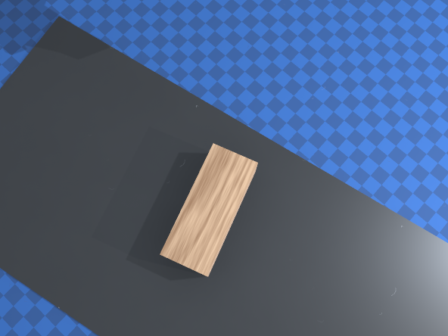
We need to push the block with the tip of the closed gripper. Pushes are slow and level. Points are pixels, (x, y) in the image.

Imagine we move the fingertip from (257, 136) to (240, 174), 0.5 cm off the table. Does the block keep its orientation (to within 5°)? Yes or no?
Yes
